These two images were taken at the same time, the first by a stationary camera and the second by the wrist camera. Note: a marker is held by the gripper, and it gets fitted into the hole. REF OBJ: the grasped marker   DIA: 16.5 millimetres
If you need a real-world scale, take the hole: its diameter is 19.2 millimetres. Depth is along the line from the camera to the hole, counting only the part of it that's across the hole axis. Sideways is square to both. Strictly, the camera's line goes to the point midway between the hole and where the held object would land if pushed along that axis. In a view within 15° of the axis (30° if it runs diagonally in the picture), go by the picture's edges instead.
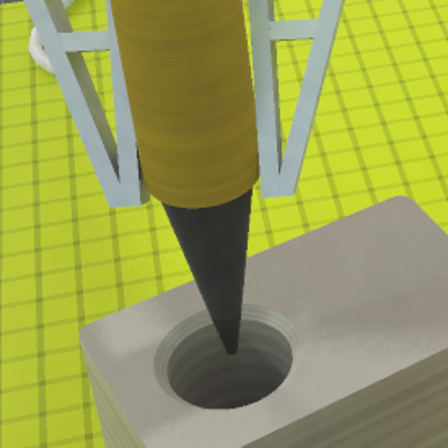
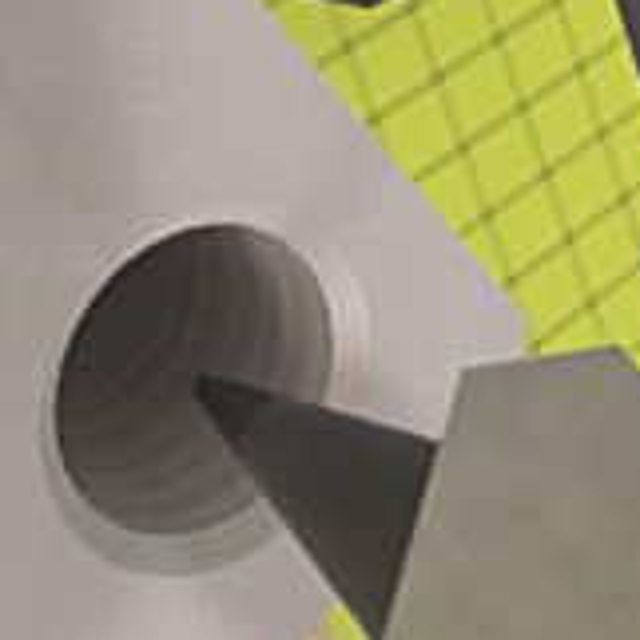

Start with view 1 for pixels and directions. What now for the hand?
It's lined up and straight, so slide it straight in.
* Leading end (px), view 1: (231, 350)
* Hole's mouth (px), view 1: (228, 354)
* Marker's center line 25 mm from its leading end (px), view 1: (212, 225)
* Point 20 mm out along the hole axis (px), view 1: (213, 255)
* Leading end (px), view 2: (204, 387)
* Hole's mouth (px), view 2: (213, 388)
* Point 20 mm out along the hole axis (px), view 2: (403, 521)
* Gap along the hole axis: 0 mm
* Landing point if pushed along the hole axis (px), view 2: (202, 386)
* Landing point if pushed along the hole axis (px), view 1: (232, 351)
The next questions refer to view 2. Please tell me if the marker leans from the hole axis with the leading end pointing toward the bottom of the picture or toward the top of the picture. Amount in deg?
0°
